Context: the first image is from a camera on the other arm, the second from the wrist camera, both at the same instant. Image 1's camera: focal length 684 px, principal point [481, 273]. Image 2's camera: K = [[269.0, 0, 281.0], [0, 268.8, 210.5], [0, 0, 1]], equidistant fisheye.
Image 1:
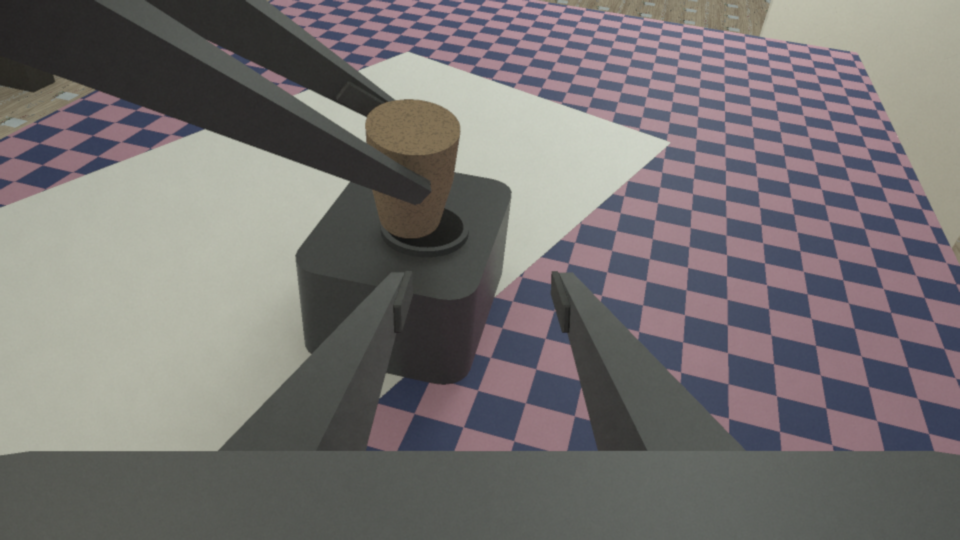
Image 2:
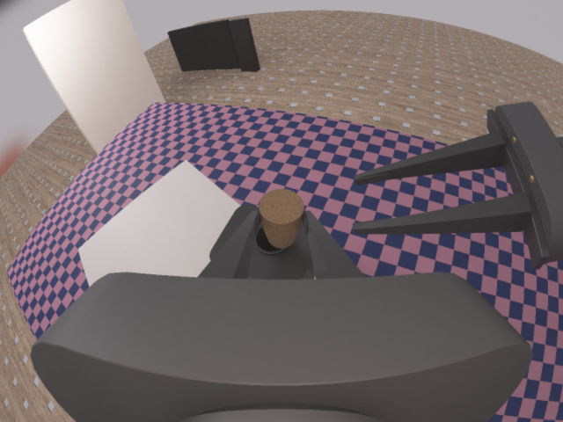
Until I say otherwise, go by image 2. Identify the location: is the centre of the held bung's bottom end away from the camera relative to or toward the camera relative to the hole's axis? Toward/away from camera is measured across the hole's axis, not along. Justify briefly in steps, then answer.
Image 2: leading end at [281, 236], hole at [272, 236]
Image 1: leading end at [409, 217], hole at [425, 225]
Let g be the gap along the axis, d the offset away from image 2's camera, and s the offset to the right in image 2
s ≈ 6.7 mm
In image 2 it looks -2.3 mm out along the axis: 0.56 g + 0.83 d - 0.02 s = -2.3
In image 1 it looks 2.6 mm out along the axis: 0.83 g + 0.23 d - 0.51 s = 2.6
Solving: g = 9.8 mm, d = -9.2 mm
=> toward

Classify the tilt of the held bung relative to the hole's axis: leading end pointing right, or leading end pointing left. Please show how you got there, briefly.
Leading end at [281, 236]
30 mm back along its center line: [281, 213]
If it were straight, that would be at [274, 213]
The difference has a component of 6.5 px right
At about 1.43 px/mm, that's 6.5 / 1.43 = 4.5 mm
Its top leans asin(4.5 / 30) = 9° that way, so its leading end points left
=> left

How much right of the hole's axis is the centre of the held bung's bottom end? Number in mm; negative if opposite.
6.7

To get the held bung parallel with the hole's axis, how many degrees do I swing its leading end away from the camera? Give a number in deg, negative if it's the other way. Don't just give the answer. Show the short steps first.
Leading end at [281, 236]
30 mm back along its center line: [281, 213]
If it were straight, that would be at [274, 213]
The difference has a component of 1.6 px toward the camera
At about 1.12 px/mm, that's 1.6 / 1.12 = 1.4 mm
Its top leans asin(1.4 / 30) = 3° that way, so its leading end points away from the camera
=> -3
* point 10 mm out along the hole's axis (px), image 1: [425, 202]
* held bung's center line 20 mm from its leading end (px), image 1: [411, 173]
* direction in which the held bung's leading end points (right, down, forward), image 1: [-0.10, 0.68, 0.72]
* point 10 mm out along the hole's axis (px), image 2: [270, 230]
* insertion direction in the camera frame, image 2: [0.16, 0.60, 0.78]
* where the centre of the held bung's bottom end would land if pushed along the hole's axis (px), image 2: [283, 242]
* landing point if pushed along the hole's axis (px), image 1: [409, 239]
